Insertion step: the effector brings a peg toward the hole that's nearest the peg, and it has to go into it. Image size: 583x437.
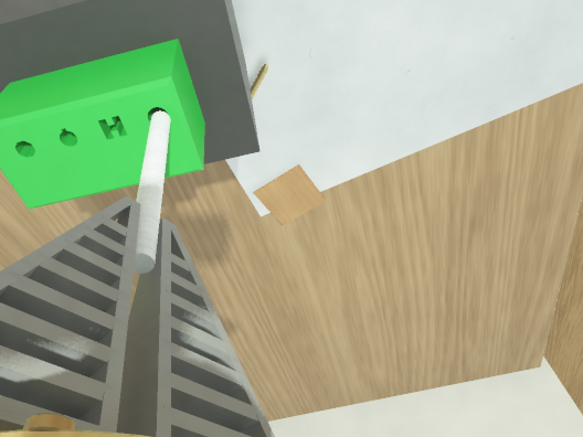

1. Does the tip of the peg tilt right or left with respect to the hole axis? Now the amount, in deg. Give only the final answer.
1° left

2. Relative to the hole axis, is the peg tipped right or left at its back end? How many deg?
1° right
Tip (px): [161, 119]
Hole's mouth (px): [158, 116]
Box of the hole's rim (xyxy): [147, 107, 168, 126]
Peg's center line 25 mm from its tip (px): [155, 157]
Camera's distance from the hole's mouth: 16.2 cm
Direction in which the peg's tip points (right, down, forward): [-0.07, -0.65, 0.76]
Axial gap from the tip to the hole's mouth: 2 mm
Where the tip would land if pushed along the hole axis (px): [161, 117]
